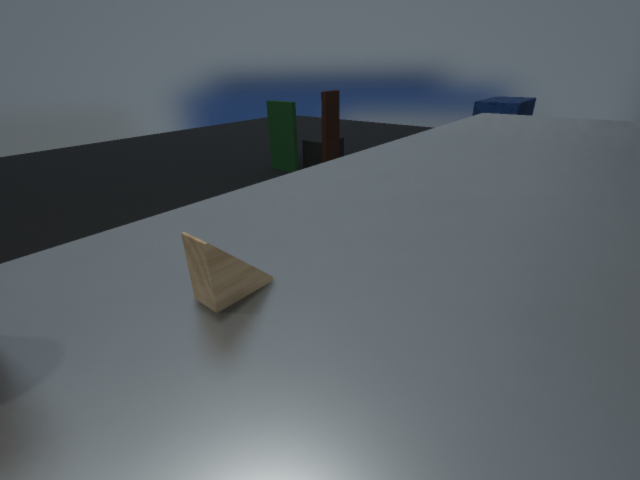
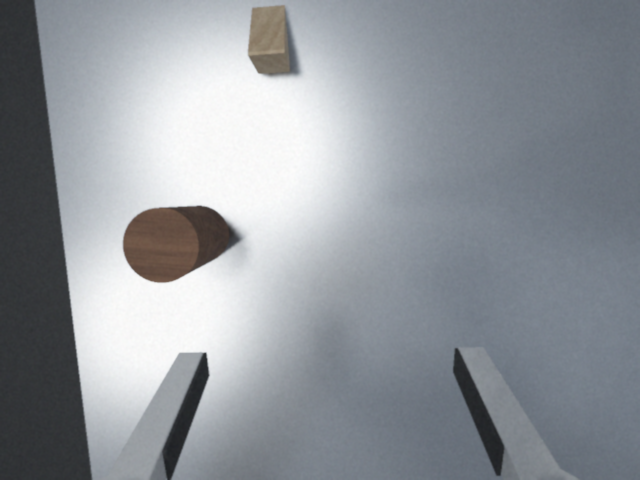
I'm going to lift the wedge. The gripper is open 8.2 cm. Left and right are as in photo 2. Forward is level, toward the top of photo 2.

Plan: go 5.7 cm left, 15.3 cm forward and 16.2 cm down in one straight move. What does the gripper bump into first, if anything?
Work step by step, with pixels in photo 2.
Path of the gripper's tip: [330, 361] to [241, 44]
Height above the table: 19.8 cm to 3.7 cm
Nothing is in the way.
Answer: Nothing
